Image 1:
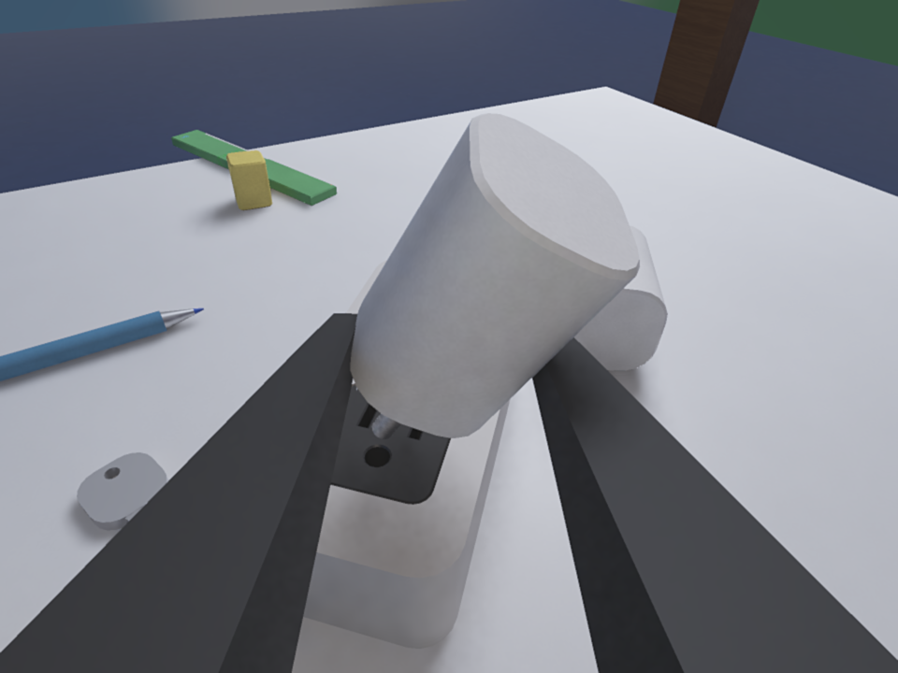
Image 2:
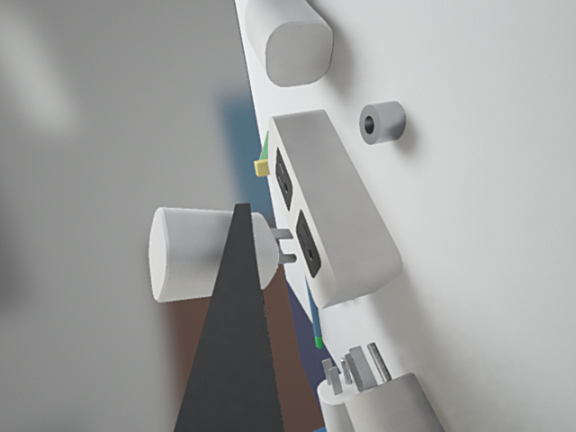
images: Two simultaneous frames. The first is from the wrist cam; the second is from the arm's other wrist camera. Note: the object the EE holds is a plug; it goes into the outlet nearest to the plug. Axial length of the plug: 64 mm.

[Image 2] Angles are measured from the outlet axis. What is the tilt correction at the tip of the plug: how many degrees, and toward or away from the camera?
26° toward the camera
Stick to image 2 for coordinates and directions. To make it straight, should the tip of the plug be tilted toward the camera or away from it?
The tip should be tilted 26° toward the camera.
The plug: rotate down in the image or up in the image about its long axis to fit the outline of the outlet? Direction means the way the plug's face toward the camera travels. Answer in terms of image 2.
down
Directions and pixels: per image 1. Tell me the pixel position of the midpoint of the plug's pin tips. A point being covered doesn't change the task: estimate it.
x=383, y=409
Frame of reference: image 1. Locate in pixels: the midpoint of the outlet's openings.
x=385, y=436
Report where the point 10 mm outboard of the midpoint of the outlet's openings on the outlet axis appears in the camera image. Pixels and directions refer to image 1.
x=384, y=407
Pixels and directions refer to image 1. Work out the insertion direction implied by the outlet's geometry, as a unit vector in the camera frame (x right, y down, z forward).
[-0.04, 0.77, 0.64]
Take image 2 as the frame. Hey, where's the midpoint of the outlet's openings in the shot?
x=306, y=244
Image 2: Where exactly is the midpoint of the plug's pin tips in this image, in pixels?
x=290, y=249
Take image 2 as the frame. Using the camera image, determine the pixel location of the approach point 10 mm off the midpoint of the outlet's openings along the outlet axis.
x=289, y=249
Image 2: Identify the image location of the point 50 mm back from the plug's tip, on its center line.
x=193, y=252
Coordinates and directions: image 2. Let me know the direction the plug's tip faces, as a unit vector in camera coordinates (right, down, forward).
[0.81, 0.05, 0.58]
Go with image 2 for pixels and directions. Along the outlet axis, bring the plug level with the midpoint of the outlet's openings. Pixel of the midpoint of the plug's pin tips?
x=306, y=245
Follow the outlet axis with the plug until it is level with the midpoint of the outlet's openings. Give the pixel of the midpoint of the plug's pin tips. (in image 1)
x=385, y=436
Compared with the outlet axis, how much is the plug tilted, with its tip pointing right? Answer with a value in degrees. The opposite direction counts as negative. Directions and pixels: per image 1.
-26
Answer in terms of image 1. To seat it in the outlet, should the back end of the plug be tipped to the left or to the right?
left
